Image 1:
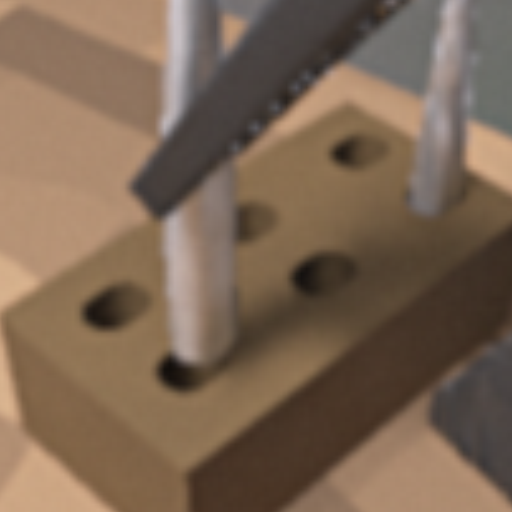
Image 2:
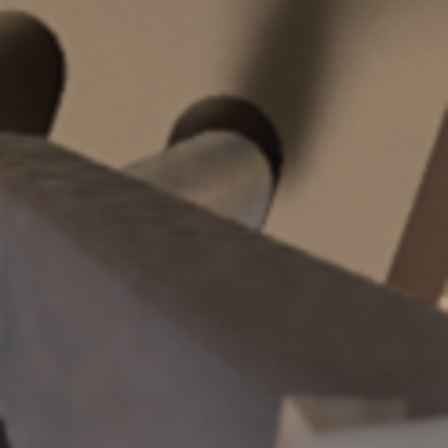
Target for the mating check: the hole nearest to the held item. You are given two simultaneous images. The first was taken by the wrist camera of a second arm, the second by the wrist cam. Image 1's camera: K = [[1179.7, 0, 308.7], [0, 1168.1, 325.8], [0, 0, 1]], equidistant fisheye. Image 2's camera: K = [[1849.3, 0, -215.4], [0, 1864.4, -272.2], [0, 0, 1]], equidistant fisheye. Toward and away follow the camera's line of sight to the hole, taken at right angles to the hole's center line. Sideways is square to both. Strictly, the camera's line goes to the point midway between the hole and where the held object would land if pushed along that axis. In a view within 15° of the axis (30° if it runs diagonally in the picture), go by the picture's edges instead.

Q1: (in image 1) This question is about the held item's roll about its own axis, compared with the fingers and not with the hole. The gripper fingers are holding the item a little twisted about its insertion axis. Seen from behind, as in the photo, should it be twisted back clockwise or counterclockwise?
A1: Counterclockwise

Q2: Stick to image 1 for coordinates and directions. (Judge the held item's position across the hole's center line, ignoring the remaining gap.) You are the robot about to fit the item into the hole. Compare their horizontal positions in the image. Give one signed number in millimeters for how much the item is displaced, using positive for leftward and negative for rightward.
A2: -3 mm

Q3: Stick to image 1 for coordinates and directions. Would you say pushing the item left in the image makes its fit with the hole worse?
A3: No

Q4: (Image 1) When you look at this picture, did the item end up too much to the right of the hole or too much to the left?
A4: right

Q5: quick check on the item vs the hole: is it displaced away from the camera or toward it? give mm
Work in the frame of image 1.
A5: toward the camera, 2 mm

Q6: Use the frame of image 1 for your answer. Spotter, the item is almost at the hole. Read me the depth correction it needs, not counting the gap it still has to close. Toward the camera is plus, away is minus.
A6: -2 mm

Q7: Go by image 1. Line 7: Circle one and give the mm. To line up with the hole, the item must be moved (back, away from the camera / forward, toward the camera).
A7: Back, away from the camera, 2 mm
